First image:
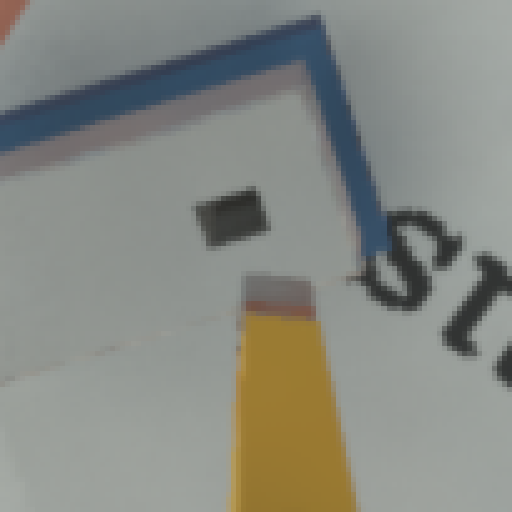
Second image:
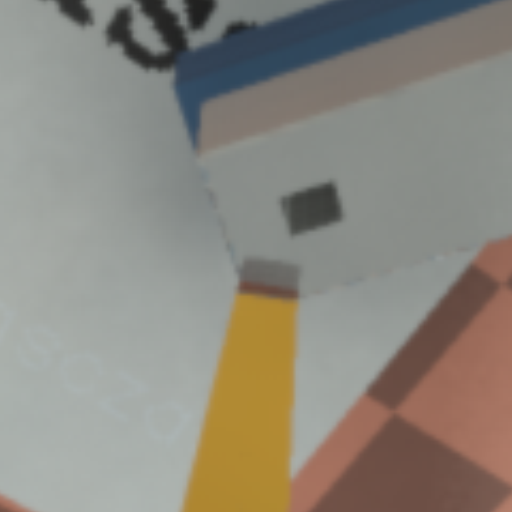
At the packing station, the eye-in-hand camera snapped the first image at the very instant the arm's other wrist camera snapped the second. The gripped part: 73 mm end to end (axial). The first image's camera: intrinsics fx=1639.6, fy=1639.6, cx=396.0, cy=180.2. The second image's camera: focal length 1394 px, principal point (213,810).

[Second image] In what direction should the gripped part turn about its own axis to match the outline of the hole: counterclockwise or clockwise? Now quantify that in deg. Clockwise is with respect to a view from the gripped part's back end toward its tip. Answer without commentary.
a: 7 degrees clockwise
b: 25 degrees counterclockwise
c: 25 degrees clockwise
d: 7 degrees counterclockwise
b
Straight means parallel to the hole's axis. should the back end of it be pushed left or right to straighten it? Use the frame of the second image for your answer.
right
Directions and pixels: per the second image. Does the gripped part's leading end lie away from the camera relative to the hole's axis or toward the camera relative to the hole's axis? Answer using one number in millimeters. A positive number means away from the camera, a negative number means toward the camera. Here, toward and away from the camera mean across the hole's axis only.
-1.3
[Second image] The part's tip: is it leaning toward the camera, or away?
away
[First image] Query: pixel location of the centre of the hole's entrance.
(232,218)
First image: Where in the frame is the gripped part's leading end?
(273,286)
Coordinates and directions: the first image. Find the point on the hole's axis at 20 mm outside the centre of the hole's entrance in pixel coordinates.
(217,295)
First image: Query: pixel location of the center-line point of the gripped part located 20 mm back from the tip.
(281,410)
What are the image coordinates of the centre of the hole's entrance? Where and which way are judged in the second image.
(311,209)
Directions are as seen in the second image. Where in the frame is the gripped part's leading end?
(271,269)
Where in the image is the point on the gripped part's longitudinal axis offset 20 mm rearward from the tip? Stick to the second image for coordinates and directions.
(255,376)
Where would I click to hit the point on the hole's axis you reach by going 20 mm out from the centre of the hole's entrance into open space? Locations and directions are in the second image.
(313,316)
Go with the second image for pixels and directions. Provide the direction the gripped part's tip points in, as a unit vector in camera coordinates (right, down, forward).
[0.09, -0.69, 0.72]
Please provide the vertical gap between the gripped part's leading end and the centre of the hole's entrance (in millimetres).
14.2
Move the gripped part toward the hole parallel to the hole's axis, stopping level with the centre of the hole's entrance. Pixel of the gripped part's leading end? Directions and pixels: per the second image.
(272,196)
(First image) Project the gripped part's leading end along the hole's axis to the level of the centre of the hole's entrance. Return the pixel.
(277,232)
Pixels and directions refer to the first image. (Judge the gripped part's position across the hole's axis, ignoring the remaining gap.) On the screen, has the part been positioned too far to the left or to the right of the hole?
It has been positioned too far to the right.
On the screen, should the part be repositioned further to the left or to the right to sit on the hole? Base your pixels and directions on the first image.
It should be repositioned further to the left.
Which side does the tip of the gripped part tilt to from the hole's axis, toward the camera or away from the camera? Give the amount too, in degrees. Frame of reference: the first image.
4 degrees toward
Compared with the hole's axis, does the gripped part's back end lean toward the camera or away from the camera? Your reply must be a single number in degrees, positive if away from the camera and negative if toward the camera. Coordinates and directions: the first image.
+4
